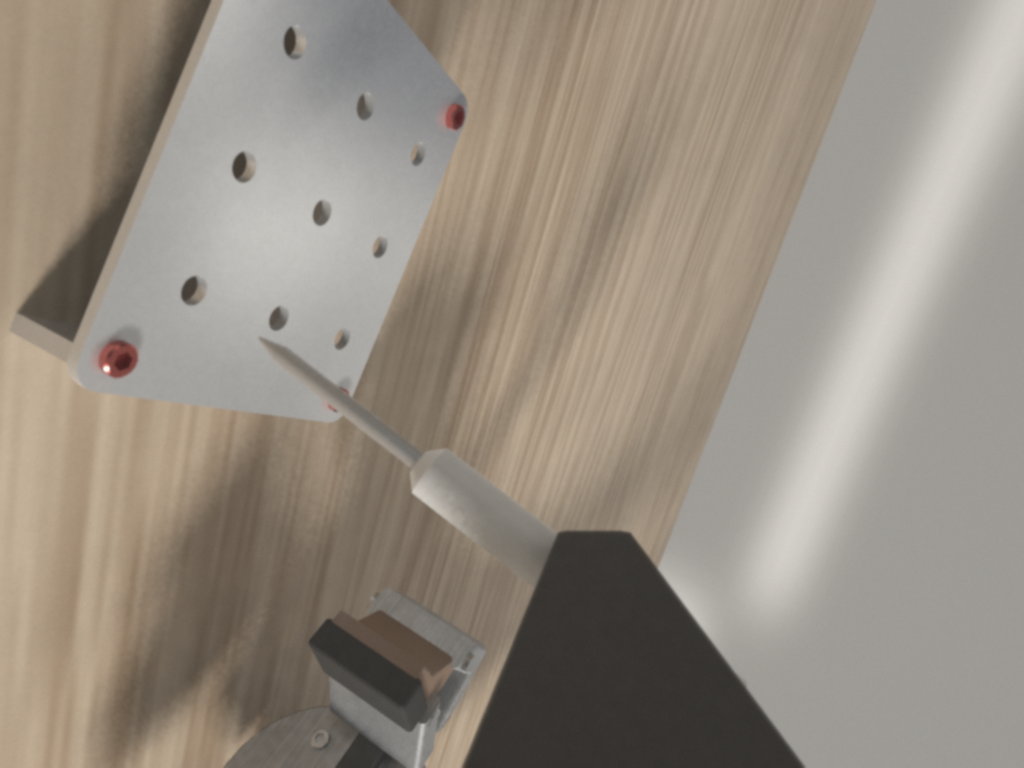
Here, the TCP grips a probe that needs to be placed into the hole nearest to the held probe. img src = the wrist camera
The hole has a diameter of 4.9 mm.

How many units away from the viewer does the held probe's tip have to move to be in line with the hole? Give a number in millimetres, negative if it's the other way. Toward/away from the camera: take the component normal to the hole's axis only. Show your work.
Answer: Leading end at [259, 337], hole at [194, 290]
Gap along the axis ≈ 19.0 mm
Pushed straight in, it lands at [164, 293]
Its miss has a component of 24.9 px toward the viewer
Scale that way ≈ 5.26 px/mm
Offset = 24.9 / 5.26 = 4.7 mm
So: 4.7
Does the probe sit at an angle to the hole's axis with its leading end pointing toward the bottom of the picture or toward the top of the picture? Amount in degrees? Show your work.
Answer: Leading end at [259, 337]
30 mm back along its center line: [429, 470]
If it were straight, that would be at [436, 420]
The difference has a component of 51.9 px toward the bottom of the picture
At about 7.76 px/mm, that's 51.9 / 7.76 = 6.7 mm
Its tail end leans asin(6.7 / 30) = 13° that way, so its leading end points toward the top of the picture
So: 13 degrees up
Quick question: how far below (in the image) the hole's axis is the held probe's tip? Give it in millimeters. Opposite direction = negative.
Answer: 2.3
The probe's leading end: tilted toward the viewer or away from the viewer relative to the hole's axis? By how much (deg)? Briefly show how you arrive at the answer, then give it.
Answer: If it were straight, the probe would be seen about 50° from end-on
It's seen about 68° from end-on
Its tail end leans 68 - 50 = 18° away from the viewer, so its leading end points toward the viewer
So: 18 degrees toward
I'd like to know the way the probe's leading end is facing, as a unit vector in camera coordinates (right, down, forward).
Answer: [-0.79, -0.60, 0.08]
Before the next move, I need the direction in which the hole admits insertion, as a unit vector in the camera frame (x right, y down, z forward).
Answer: [-0.86, -0.36, 0.36]
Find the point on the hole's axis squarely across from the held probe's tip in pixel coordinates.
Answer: [286, 332]
